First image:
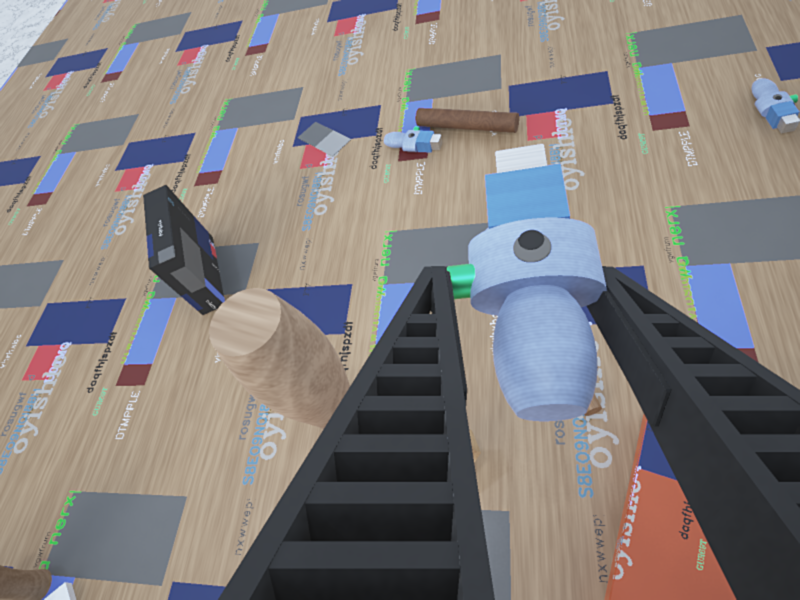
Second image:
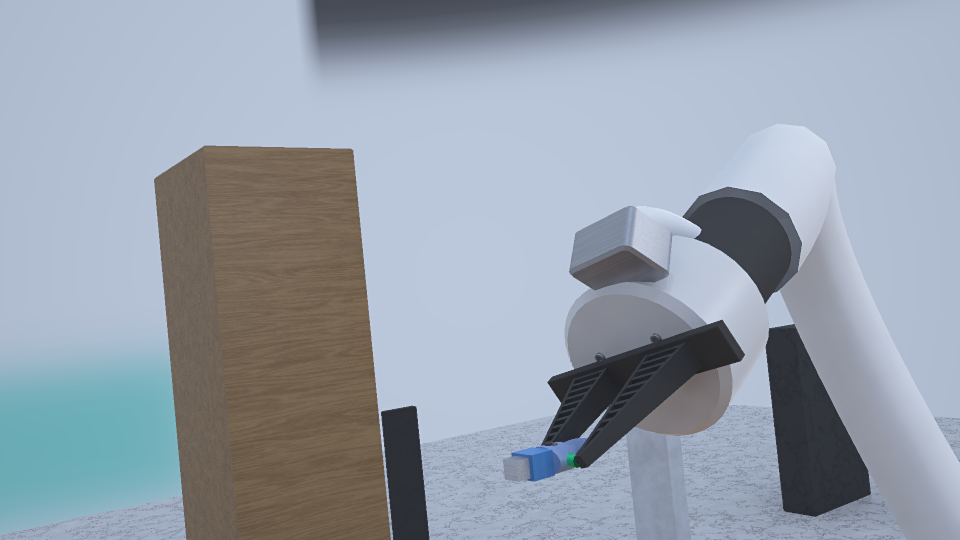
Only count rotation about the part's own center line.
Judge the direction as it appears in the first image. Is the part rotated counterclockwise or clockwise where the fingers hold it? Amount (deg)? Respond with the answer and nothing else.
counterclockwise, 14 degrees
